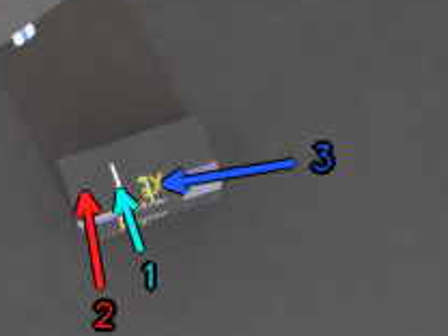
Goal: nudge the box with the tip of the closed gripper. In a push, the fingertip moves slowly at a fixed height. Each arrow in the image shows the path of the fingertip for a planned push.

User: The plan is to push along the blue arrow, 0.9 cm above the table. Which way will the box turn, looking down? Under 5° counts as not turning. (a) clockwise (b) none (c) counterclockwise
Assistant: b
